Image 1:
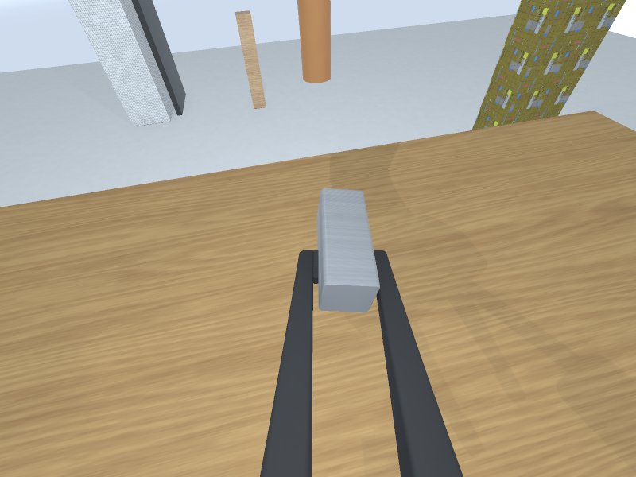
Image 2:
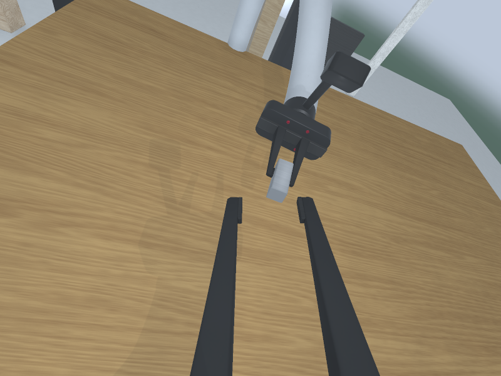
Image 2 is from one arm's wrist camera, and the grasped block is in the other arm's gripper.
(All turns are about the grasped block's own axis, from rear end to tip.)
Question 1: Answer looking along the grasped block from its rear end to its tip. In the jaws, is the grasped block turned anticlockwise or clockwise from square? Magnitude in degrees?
6° clockwise

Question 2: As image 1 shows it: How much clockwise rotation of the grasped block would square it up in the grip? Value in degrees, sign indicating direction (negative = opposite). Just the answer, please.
-6

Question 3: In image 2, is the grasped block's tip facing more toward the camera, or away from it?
Toward

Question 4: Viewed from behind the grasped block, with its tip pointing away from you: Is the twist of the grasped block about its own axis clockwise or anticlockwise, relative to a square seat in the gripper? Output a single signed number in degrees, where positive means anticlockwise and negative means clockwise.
-6
